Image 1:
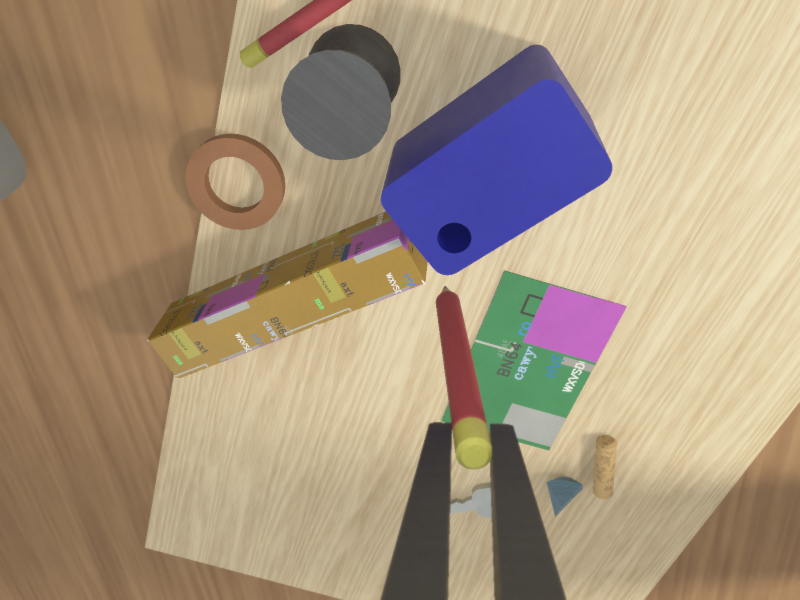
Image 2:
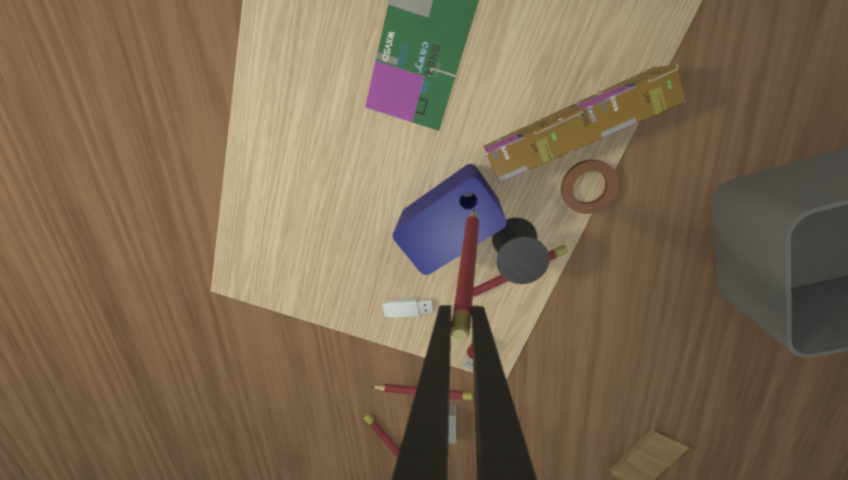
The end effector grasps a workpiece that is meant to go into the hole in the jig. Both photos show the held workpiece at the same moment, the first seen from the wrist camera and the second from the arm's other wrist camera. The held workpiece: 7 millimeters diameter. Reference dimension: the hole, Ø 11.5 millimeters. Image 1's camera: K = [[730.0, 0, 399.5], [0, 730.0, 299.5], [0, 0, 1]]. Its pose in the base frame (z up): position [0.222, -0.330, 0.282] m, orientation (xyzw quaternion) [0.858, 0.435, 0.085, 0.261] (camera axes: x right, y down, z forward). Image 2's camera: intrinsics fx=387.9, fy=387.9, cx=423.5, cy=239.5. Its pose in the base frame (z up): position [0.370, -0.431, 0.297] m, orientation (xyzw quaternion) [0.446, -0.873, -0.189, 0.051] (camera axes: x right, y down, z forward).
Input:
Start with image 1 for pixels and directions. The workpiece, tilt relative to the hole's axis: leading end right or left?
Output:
left
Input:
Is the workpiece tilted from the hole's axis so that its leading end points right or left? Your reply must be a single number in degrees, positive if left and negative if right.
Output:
5
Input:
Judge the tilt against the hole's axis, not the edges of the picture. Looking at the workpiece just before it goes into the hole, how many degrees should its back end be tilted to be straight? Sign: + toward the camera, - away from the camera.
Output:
-11°
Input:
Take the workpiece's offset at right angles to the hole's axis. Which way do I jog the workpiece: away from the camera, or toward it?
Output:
toward
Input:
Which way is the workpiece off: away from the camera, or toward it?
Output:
away
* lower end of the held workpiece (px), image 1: (445, 287)
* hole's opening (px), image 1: (454, 238)
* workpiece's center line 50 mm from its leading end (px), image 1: (457, 356)
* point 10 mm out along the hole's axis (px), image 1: (453, 252)
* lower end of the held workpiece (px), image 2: (473, 209)
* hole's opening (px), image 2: (468, 200)
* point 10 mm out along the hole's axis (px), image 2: (468, 205)
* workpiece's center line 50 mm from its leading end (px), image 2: (467, 262)
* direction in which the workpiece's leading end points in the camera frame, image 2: [0.16, -0.54, 0.83]
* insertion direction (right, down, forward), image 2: [0.08, -0.38, 0.92]
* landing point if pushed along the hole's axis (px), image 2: (472, 196)
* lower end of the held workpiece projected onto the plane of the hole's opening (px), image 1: (447, 246)
